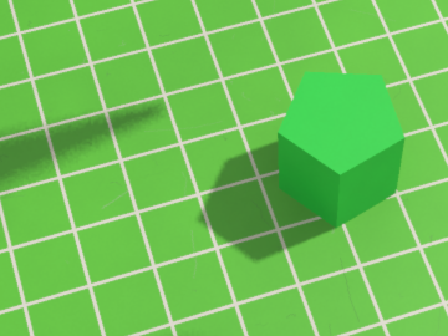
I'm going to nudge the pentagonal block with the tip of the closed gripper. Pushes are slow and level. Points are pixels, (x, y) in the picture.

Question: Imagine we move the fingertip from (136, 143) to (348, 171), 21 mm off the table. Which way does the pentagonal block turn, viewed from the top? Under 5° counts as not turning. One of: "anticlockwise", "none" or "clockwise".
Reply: anticlockwise
